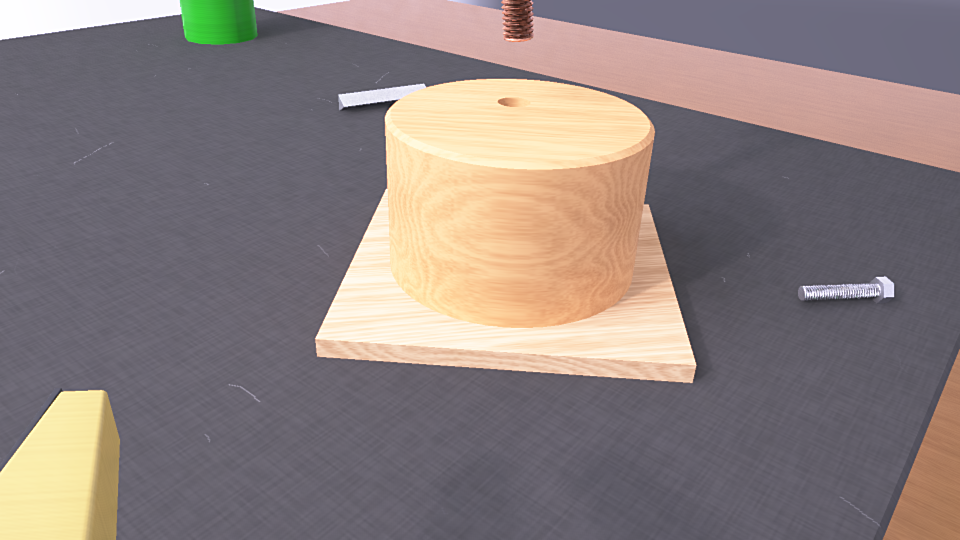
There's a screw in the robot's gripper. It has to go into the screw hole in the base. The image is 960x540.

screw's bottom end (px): [518, 38]
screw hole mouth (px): [514, 102]
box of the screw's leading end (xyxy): [503, 34, 533, 42]
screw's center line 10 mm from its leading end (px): [517, 10]
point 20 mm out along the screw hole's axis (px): [516, 50]
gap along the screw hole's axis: 23.5 mm
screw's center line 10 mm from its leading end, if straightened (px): [520, 10]
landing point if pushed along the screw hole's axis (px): [515, 98]
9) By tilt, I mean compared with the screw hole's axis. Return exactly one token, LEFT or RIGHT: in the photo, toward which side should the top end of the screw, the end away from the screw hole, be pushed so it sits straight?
RIGHT
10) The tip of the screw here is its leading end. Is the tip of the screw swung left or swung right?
It's swung right.
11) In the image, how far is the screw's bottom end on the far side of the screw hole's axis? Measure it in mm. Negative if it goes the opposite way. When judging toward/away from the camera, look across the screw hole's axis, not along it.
4.6
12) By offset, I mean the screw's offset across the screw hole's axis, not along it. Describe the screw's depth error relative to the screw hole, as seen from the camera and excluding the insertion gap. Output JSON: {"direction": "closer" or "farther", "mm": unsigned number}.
{"direction": "farther", "mm": 4.6}
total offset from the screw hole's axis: 4.6 mm
